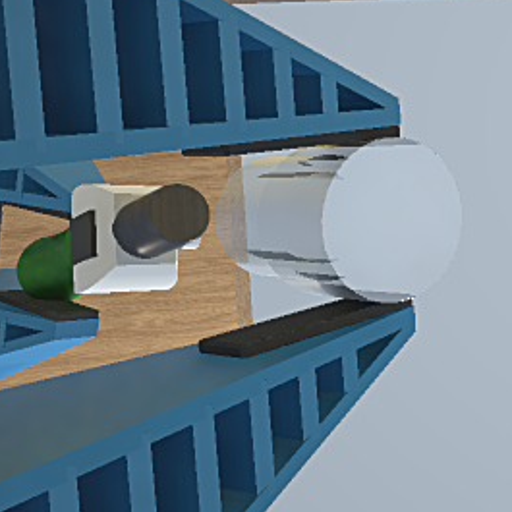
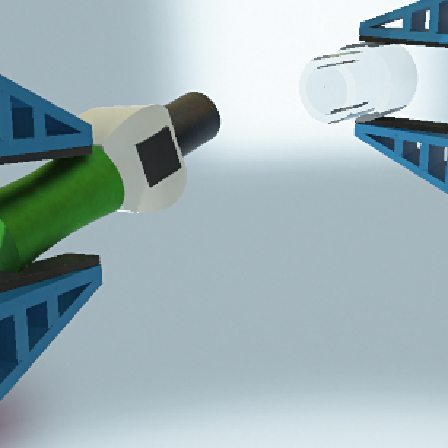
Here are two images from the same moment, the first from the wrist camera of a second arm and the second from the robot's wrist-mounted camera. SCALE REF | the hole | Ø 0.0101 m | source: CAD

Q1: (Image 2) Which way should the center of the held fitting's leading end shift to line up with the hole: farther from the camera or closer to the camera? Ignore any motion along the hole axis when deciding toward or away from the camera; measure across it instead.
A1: closer

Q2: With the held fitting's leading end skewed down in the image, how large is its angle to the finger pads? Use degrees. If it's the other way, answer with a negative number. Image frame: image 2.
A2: -20

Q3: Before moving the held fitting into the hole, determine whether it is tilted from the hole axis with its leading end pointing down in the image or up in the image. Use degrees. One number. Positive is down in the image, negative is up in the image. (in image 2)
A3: -13

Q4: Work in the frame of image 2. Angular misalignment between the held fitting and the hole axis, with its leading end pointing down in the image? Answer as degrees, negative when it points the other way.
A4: -13

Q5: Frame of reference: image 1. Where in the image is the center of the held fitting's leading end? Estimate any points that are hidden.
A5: (180, 212)

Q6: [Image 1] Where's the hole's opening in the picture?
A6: (273, 215)

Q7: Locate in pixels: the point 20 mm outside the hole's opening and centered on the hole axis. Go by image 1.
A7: (192, 213)

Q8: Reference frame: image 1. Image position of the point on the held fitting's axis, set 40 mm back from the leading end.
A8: (64, 265)

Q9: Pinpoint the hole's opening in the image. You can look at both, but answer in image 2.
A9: (326, 90)

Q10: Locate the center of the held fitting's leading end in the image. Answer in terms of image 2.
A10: (201, 114)

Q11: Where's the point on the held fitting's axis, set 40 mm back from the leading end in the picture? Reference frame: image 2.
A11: (11, 227)

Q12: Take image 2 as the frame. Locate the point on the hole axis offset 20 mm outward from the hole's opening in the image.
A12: (265, 103)

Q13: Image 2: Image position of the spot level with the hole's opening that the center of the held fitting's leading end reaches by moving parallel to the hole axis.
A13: (309, 91)

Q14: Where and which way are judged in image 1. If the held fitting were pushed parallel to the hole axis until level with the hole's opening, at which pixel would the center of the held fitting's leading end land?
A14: (306, 216)
